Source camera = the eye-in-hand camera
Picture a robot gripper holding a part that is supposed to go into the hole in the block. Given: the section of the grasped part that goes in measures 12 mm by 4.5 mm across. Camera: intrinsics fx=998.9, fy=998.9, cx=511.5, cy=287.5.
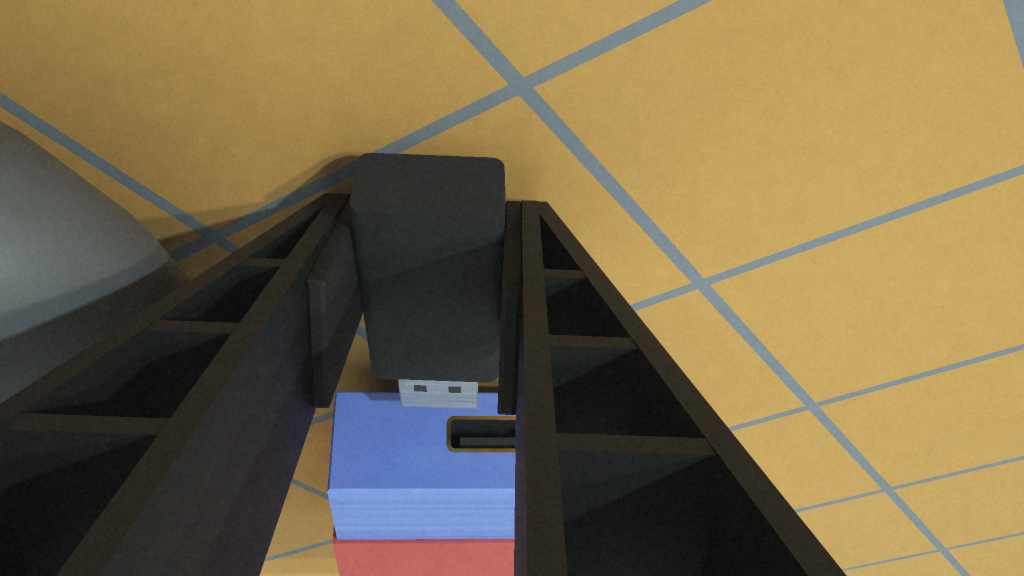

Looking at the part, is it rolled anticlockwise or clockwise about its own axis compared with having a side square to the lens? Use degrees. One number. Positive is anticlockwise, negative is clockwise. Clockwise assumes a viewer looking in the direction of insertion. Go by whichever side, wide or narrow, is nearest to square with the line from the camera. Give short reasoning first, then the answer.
Across its leading end, its midline runs from (401, 394) to (477, 397)
Square to the camera, that would run from (401, 398) to (477, 393)
So it's rolled about 7° clockwise
Final answer: -7
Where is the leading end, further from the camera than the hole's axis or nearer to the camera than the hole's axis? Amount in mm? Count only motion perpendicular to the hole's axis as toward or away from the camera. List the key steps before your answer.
Leading end at (439, 396), hole at (489, 434)
Gap along the axis ≈ 7.6 mm
Pushed straight in, it lands at (439, 417)
Its miss has a component of 12.8 px further from the camera
Scale that way ≈ 5.52 px/mm
Offset = 12.8 / 5.52 = 2.3 mm
Final answer: 2.3 mm further
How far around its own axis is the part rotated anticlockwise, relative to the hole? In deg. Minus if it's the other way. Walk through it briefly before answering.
Across its leading end, its midline runs from (401, 394) to (477, 397)
Matched to the hole, that would run from (401, 396) to (477, 395)
So it's rolled about 3° clockwise
Final answer: -3
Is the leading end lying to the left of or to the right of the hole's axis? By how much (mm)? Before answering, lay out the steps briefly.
Leading end at (439, 396), hole at (489, 434)
Gap along the axis ≈ 7.6 mm
Pushed straight in, it lands at (439, 417)
Its miss has a component of 51.6 px to the left
Scale that way ≈ 6.08 px/mm
Offset = 51.6 / 6.08 = 8.5 mm
Final answer: 8.5 mm left
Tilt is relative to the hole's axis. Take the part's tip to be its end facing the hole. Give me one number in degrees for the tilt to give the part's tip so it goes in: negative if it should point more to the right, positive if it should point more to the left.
+3°
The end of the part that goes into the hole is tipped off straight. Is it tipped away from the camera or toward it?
toward
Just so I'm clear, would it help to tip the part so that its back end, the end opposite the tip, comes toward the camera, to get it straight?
Yes
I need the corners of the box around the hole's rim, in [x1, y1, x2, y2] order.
[450, 419, 528, 448]
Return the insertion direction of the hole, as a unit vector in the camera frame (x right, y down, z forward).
[-0.07, 0.56, 0.83]
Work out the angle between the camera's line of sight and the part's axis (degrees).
32
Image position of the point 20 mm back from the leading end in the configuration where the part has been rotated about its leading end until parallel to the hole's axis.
(441, 330)
